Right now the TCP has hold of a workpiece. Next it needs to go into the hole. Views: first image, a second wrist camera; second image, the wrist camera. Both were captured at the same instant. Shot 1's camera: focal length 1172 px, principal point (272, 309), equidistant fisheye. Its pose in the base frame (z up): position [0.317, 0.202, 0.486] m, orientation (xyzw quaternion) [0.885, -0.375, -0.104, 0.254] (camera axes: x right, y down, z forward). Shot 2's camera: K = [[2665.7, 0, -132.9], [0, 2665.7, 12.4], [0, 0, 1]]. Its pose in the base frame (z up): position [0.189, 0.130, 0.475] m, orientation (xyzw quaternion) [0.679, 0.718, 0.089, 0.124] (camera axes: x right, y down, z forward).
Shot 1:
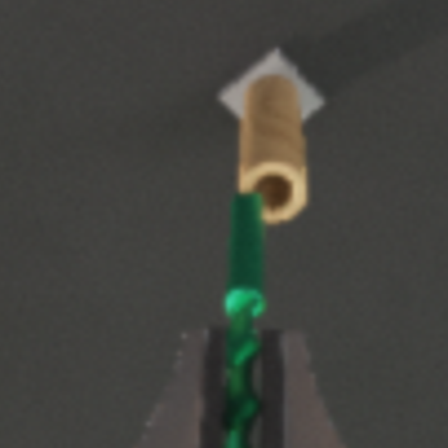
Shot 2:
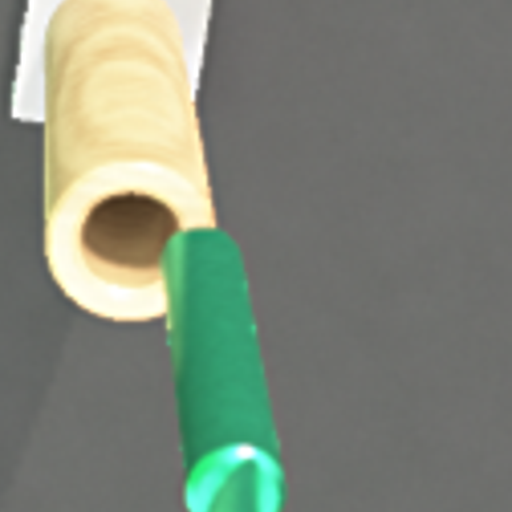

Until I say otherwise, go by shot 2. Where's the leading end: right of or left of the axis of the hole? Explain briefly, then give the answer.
Leading end at (200, 260), hole at (131, 243)
Gap along the axis ≈ 6.6 mm
Pushed straight in, it lands at (194, 221)
Its miss has a component of 65.7 px right
Scale that way ≈ 15.26 px/mm
Offset = 65.7 / 15.26 = 4.3 mm
Final answer: right
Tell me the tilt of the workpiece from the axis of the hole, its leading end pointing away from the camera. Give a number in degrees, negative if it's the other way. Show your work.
If it were straight, the workpiece would be seen about 23° from end-on
It's seen about 23° from end-on
Its tail end leans 23 - 23 = 0°
Final answer: 0
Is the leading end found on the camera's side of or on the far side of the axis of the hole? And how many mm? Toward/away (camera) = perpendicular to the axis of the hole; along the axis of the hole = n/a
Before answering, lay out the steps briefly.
Shot 2: leading end at (200, 260), hole at (131, 243)
Shot 1: leading end at (247, 202), hole at (273, 193)
Let g be the gap along the axis, d the offset away from shot 2's camera, and s the offset to the right in shot 2
s ≈ 4.3 mm
In shot 2 it looks 1.4 mm out along the axis: 0.38 g + 0.92 d - 0.03 s = 1.4
In shot 1 it looks 1.5 mm out along the axis: 0.44 g - 0.75 d - 0.5 s = 1.5
Solving: g = 6.5 mm, d = -1.0 mm
Final answer: camera's side, 1.0 mm
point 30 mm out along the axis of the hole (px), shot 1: (274, 283)
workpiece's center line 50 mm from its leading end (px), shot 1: (242, 381)
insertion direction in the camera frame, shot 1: [-0.01, -0.53, 0.85]
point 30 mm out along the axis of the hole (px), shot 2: (150, 449)
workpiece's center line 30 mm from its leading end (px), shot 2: (234, 480)
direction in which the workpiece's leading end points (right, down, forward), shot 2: [0.06, -0.30, 0.95]
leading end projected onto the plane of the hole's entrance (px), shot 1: (247, 185)
